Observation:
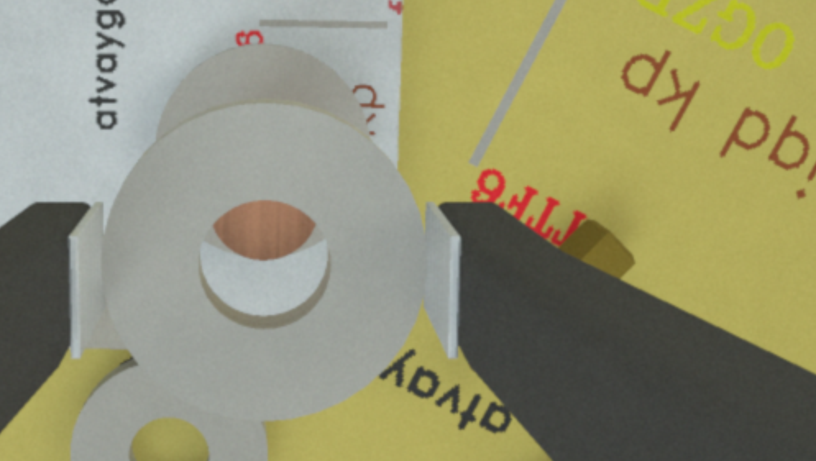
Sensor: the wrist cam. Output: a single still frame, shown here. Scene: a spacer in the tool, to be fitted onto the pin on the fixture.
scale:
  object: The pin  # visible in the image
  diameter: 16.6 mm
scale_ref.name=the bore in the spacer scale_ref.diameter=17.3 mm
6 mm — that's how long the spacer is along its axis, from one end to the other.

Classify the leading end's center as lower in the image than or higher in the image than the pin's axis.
Lower

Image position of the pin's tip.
(263, 206)

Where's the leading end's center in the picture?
(264, 253)

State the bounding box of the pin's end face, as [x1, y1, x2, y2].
[209, 152, 318, 260]

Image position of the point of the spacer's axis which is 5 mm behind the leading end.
(264, 263)

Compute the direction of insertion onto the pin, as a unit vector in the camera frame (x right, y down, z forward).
[0.00, -0.12, 0.99]

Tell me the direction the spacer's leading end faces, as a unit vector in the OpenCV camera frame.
[-0.02, -0.12, 0.99]

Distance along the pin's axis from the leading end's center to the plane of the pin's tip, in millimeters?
Can't tell exactly when looking along the axis: probably 3 to 20 mm. A look from the side would help.

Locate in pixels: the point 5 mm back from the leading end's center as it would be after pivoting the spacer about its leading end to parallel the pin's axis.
(264, 263)

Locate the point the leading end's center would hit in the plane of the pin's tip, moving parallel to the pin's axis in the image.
(263, 227)
